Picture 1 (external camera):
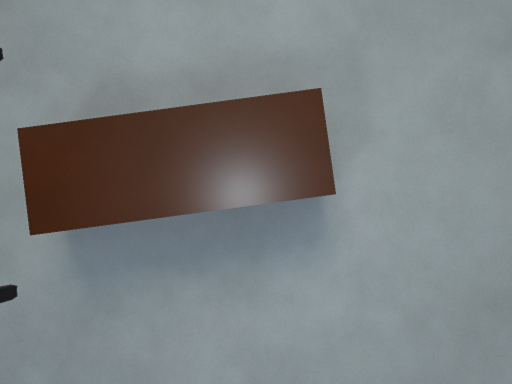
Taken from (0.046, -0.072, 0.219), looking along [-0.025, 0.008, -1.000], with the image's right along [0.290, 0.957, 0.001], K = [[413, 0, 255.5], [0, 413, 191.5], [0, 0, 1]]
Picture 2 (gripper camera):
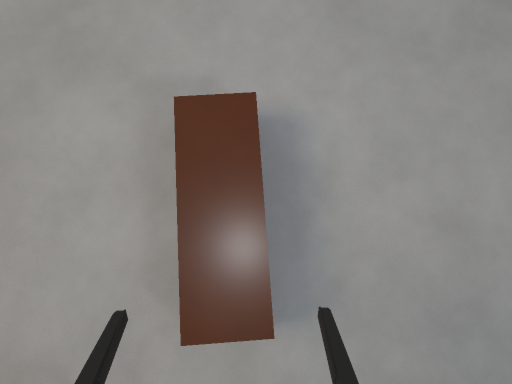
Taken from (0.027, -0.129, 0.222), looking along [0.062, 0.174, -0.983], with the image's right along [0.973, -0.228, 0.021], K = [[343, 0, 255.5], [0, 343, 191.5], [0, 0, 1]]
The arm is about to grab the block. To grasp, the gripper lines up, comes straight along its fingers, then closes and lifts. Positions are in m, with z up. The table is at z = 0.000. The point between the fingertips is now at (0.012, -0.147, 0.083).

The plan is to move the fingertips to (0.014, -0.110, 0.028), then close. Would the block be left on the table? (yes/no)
no

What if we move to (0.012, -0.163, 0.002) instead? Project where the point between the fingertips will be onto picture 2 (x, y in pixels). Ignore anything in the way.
(238, 316)

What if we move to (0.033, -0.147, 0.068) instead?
(271, 295)

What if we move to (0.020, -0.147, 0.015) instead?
(244, 290)
